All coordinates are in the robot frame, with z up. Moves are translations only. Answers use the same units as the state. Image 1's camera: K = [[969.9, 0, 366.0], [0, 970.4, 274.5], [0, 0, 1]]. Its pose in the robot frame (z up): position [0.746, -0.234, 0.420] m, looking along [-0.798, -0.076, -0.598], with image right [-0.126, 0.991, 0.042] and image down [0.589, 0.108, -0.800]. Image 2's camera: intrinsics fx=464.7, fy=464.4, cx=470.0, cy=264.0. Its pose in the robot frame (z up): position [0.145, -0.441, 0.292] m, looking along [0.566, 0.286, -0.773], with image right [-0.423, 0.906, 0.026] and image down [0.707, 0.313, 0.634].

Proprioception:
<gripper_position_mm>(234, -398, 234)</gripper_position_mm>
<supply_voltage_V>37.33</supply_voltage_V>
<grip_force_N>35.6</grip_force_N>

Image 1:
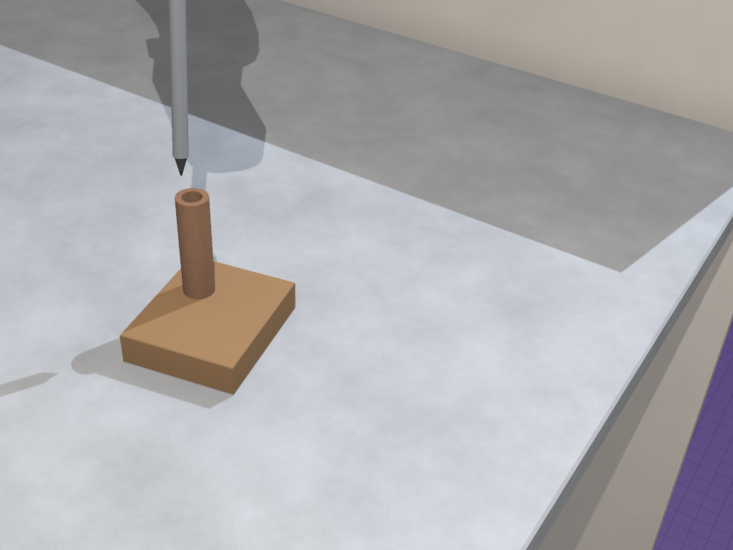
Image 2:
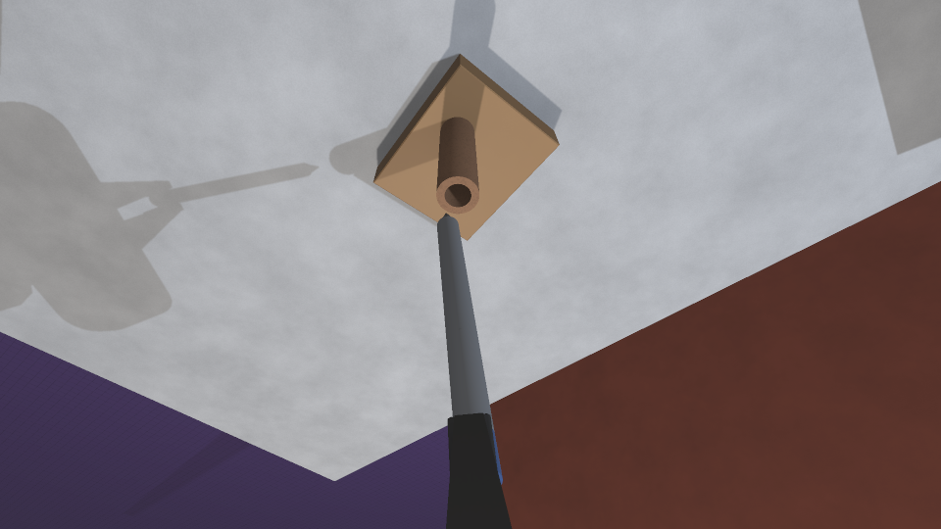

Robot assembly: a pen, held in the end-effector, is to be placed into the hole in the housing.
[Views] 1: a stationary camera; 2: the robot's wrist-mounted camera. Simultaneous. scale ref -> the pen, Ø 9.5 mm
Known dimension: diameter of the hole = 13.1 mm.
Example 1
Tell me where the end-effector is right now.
(234, -398, 234)
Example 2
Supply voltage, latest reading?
37.33 V
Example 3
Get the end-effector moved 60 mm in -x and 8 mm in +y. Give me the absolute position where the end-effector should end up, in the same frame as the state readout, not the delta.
(174, -390, 234)
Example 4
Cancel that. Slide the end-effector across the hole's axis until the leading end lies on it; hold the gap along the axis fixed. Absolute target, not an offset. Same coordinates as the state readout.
(232, -393, 234)
